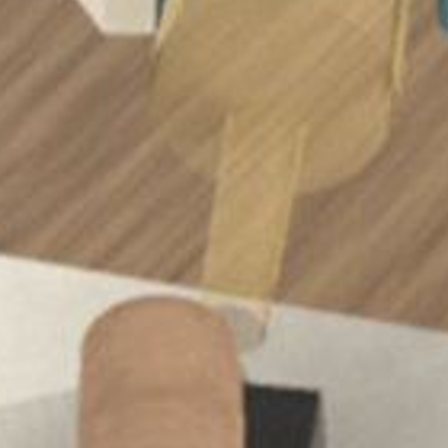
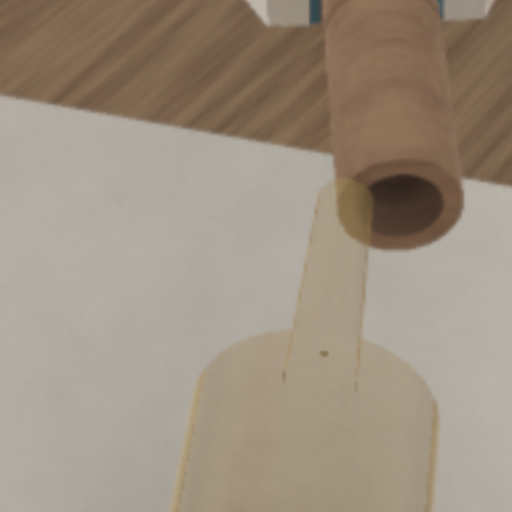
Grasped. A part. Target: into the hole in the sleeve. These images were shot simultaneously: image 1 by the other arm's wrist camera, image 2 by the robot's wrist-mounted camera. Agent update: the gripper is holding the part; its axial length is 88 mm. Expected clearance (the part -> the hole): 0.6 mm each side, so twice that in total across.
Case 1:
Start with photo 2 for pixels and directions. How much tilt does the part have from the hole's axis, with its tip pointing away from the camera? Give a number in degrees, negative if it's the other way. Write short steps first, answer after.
Tip at (345, 199)
20 mm back along its center line: (315, 412)
If it were straight, that would be at (362, 424)
The difference has a component of 13.4 px toward the camera
At about 10.18 px/mm, that's 13.4 / 10.18 = 1.3 mm
Its back end leans asin(1.3 / 20) = 4° that way, so its tip points away from the camera
Answer: 4
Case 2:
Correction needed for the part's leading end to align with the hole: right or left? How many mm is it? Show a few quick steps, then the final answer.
Tip at (345, 199), hole at (400, 206)
Gap along the axis ≈ 0.6 mm
Pushed straight in, it lands at (344, 193)
Its miss has a component of 54.6 px left
Scale that way ≈ 14.34 px/mm
Offset = 54.6 / 14.34 = 3.8 mm
Answer: 3.8 mm right
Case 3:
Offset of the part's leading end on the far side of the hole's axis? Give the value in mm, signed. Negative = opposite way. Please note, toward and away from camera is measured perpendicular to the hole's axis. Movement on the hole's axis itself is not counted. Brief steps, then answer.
Photo 2: tip at (345, 199), hole at (400, 206)
Photo 1: tip at (230, 329), hole at (159, 355)
Let g be the gap along the axis, d the offset away from photo 2's camera, and s the offset to the right in photo 2
s ≈ -3.8 mm
In photo 2 it looks -0.9 mm out along the axis: 0.7 g + 0.71 d + 0.02 s = -0.9
In photo 1 it looks 1.4 mm out along the axis: 0.67 g - 0.74 d + 0.06 s = 1.4
Solving: g = 0.5 mm, d = -1.7 mm
Answer: -1.7
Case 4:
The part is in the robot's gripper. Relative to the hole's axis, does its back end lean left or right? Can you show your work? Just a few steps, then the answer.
Tip at (345, 199)
20 mm back along its center line: (315, 412)
If it were straight, that would be at (362, 424)
The difference has a component of 44.5 px left
At about 16.09 px/mm, that's 44.5 / 16.09 = 2.8 mm
Its back end leans asin(2.8 / 20) = 8° that way, so its tip points right
Answer: left
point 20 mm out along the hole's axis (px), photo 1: (159, 138)
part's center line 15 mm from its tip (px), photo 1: (261, 154)
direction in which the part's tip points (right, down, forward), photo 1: [-0.14, 0.77, -0.62]
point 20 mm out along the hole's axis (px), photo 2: (423, 429)
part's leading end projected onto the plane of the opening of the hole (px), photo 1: (231, 337)
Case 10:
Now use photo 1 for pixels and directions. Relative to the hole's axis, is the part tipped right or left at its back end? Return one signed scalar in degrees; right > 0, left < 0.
8
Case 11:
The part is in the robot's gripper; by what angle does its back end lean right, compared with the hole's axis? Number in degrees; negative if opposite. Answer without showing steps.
8
